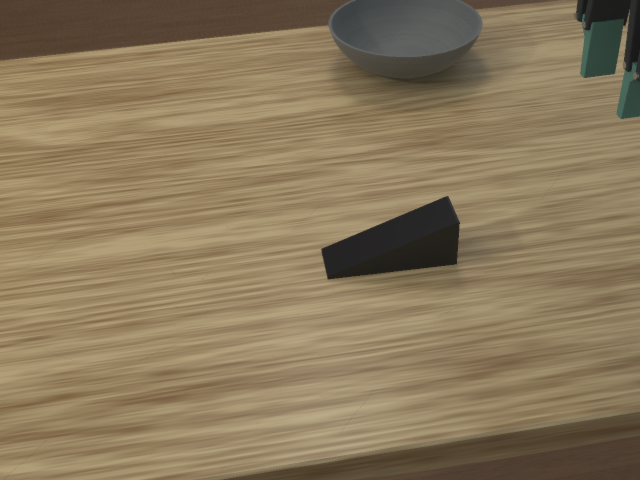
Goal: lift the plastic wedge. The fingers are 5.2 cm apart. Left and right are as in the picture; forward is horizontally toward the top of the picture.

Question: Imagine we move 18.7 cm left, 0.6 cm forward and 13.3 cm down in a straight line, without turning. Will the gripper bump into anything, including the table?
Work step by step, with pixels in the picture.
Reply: Path of the gripper's tip: (615, 93) to (349, 245)
Height above the table: 15.7 cm to 2.4 cm
Nothing is in the way.
Answer: No
